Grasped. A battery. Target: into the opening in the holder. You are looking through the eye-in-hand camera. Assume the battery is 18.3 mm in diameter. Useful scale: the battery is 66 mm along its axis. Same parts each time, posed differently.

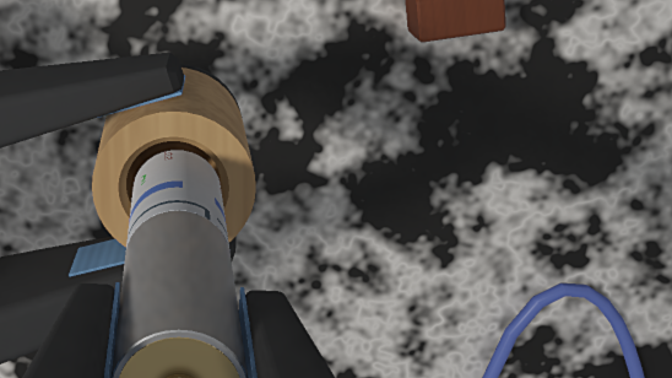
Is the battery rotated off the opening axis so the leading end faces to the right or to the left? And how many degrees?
0°
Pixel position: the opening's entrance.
[173, 188]
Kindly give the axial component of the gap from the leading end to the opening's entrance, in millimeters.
1.6

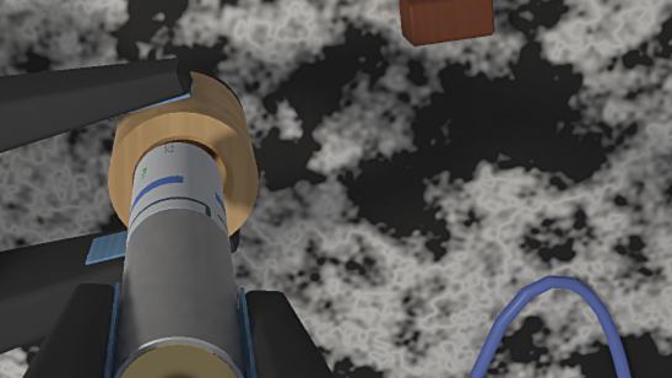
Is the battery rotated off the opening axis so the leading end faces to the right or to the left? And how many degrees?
0°
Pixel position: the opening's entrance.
[183, 182]
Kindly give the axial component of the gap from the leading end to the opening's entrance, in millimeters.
15.9

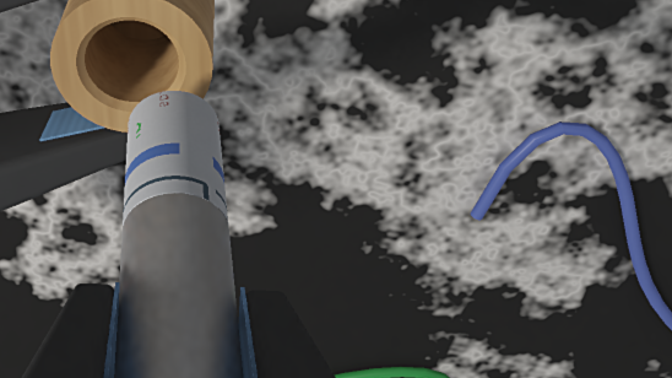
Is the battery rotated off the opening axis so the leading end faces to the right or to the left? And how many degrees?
5° left
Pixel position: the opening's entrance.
[130, 65]
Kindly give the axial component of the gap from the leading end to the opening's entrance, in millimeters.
12.0

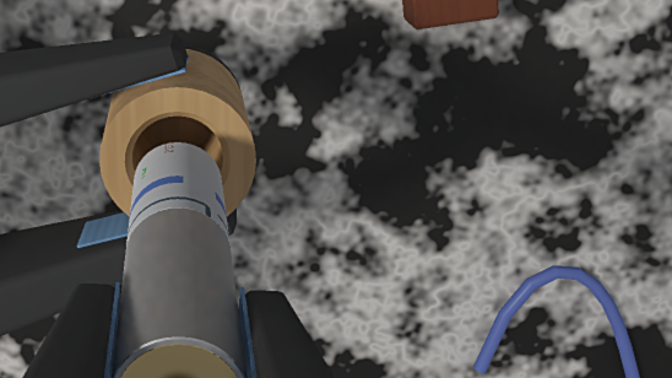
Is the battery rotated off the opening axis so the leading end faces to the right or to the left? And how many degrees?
0°
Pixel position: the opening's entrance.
[177, 161]
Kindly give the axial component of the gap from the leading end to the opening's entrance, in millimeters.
10.6

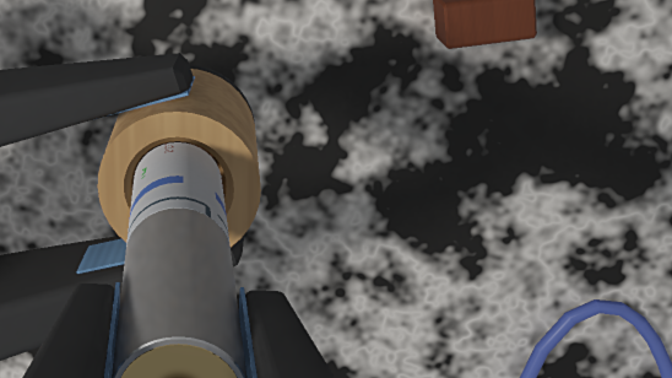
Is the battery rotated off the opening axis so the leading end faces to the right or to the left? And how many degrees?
3° left
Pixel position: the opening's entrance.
[178, 188]
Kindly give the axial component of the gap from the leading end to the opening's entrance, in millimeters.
2.1

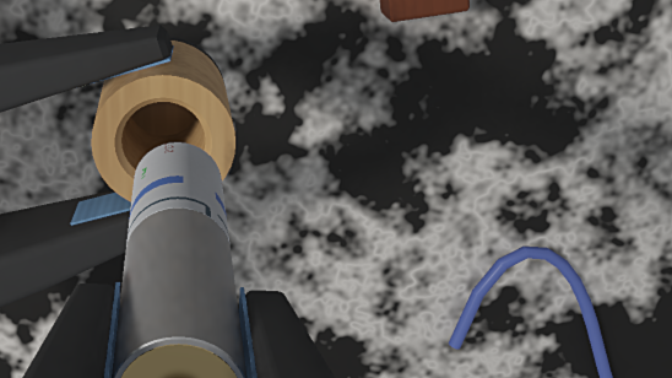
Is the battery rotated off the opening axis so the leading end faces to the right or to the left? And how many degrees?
1° right
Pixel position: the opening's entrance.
[163, 143]
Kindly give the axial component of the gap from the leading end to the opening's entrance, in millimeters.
25.5

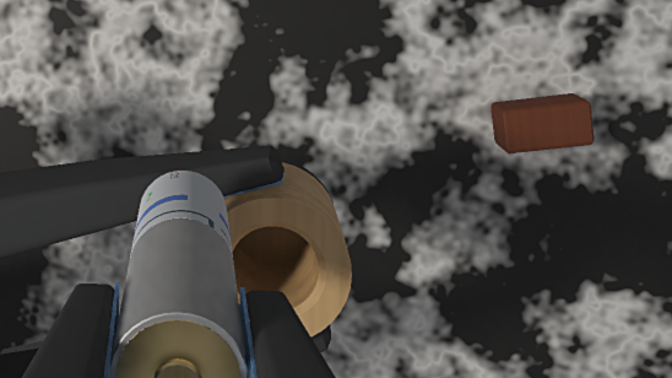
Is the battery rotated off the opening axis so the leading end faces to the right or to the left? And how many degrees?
4° left
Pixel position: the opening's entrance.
[273, 271]
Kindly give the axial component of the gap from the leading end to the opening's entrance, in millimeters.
14.6

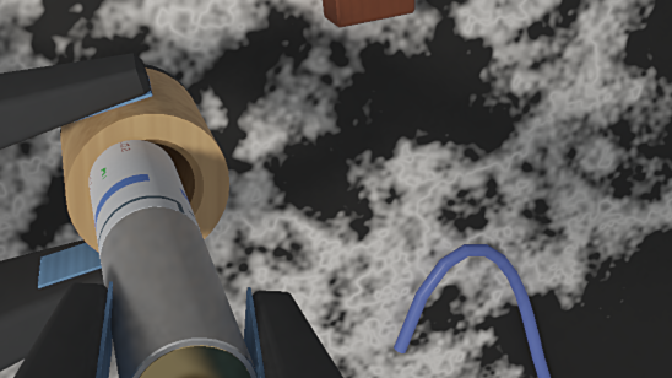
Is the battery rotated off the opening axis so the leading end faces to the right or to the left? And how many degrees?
0°
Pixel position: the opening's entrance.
[148, 191]
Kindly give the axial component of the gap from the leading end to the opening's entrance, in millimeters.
0.2
